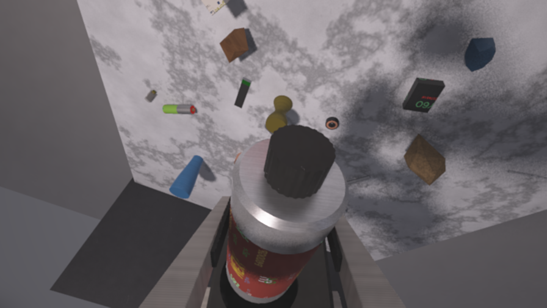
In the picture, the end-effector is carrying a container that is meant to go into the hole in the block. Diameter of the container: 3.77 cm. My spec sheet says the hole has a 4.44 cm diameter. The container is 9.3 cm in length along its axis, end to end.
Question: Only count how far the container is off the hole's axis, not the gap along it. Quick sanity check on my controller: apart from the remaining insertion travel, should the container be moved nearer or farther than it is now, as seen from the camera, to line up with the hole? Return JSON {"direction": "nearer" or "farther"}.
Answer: {"direction": "nearer"}
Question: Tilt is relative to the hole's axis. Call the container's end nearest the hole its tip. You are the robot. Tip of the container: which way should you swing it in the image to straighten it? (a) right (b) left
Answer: a
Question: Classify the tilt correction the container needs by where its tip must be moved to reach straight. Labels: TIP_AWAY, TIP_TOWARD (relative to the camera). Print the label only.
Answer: TIP_TOWARD
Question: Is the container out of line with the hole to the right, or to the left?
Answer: right
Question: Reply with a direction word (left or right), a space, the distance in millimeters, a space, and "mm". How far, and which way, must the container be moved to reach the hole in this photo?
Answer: left 2 mm
